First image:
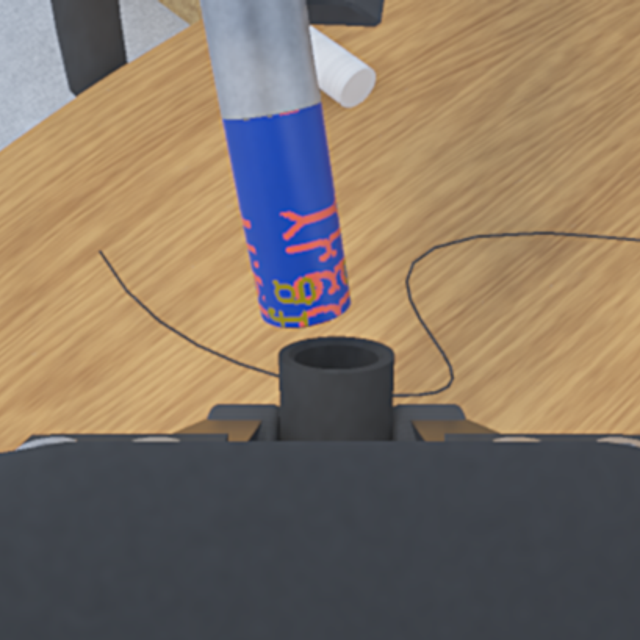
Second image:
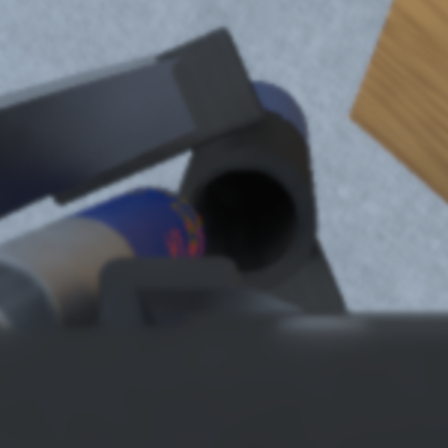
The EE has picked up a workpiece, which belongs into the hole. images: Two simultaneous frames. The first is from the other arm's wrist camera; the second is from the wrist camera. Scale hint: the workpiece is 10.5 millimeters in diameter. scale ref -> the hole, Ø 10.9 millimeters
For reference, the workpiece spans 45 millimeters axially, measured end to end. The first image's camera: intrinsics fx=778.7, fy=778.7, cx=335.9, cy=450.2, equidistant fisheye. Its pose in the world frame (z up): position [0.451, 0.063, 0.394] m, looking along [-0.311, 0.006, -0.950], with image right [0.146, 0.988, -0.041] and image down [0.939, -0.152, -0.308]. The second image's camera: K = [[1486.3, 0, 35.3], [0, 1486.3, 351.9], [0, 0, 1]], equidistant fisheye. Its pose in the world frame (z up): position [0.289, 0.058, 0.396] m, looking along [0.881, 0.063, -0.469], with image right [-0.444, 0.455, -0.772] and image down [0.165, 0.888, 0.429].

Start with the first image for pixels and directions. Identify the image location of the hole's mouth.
(336, 353)

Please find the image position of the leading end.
(306, 310)

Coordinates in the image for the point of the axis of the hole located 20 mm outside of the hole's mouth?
(336, 197)

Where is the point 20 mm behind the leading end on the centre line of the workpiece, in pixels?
(277, 141)

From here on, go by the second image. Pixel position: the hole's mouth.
(244, 222)

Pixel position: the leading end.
(152, 239)

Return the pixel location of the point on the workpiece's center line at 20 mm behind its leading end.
(91, 273)

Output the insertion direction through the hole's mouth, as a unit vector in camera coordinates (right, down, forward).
[0.16, -0.30, 0.94]

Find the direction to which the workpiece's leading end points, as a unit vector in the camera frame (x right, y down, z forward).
[0.33, -0.21, 0.92]

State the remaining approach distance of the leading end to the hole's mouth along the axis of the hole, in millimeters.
8 mm

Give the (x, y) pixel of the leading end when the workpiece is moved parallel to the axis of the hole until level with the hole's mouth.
(159, 221)

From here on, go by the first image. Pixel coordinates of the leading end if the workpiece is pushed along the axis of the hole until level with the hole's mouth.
(307, 375)

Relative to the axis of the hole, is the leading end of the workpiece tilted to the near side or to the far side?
far side

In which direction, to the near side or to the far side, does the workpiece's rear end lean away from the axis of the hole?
near side

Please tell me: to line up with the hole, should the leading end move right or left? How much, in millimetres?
4 mm right

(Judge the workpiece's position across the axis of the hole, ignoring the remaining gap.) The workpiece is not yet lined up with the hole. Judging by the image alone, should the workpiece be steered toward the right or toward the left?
Toward the right

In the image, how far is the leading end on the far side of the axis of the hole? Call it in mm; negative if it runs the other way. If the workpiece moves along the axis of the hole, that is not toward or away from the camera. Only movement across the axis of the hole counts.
-8

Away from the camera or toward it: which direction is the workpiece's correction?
Away from the camera.
